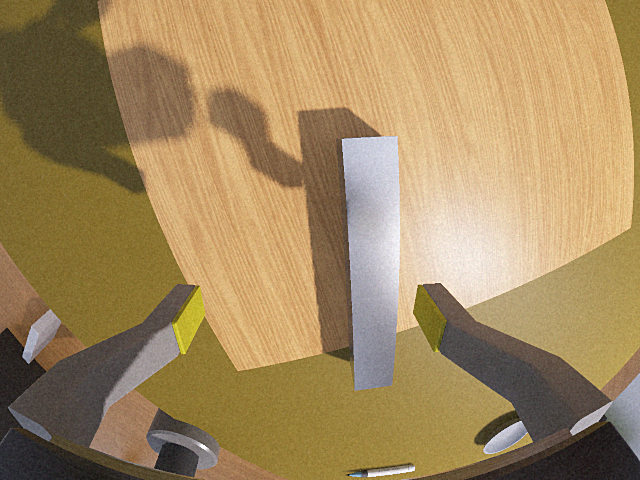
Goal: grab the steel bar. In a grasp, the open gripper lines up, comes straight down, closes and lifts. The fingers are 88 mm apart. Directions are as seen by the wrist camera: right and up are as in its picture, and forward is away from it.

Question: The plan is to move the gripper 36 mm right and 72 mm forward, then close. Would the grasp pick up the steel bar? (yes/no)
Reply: yes

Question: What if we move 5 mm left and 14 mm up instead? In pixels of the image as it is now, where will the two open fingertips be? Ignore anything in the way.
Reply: (191, 266) and (404, 266)

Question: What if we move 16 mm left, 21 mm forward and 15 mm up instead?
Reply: (188, 260) and (369, 260)

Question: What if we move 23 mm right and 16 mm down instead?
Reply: (258, 339) and (460, 330)

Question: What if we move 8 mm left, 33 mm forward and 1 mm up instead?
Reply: (213, 285) and (381, 285)

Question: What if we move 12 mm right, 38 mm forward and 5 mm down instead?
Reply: (250, 295) and (413, 293)

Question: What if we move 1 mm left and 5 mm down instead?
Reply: (202, 312) and (412, 311)

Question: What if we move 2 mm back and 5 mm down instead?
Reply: (203, 311) and (416, 310)

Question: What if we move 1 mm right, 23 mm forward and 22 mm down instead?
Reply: (225, 332) and (400, 331)
